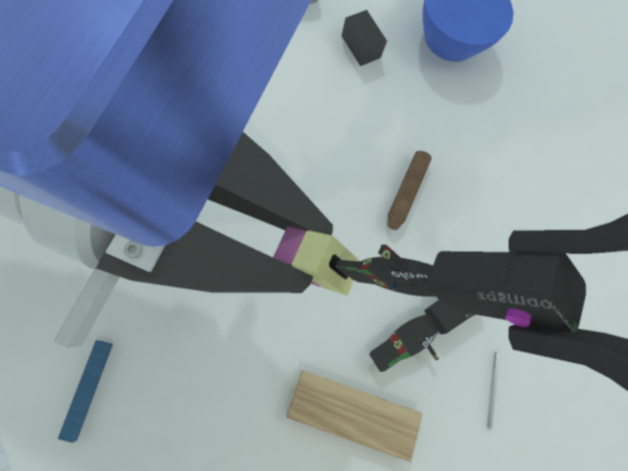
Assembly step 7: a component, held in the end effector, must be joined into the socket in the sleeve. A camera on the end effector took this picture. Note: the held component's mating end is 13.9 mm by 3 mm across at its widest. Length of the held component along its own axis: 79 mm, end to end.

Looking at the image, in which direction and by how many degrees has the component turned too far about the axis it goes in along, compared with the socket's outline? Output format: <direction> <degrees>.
clockwise 5
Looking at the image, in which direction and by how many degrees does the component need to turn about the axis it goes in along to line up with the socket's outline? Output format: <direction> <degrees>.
counterclockwise 5
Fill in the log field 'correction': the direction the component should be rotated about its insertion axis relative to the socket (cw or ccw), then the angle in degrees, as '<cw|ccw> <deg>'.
ccw 5
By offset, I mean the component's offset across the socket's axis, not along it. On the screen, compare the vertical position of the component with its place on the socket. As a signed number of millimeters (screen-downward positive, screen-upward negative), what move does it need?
-0.8 mm
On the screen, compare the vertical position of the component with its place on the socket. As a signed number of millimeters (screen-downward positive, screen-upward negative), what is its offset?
+0.8 mm
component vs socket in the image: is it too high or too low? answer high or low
low
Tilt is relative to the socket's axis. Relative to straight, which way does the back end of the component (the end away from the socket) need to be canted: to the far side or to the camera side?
Far side
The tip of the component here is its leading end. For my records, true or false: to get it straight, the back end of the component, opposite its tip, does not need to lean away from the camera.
False
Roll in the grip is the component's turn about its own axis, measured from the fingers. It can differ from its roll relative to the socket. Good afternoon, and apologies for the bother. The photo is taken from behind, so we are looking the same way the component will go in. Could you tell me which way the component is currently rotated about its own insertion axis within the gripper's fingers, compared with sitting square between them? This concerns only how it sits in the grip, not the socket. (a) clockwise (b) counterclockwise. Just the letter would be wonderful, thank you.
a
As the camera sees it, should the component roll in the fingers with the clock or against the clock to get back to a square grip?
against the clock
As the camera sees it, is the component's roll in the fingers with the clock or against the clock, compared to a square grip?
with the clock
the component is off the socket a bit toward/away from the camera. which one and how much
away, 1.7 mm
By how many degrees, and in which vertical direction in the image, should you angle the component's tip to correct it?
7° up
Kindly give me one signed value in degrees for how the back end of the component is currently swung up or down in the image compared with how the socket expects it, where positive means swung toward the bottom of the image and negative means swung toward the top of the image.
-7°
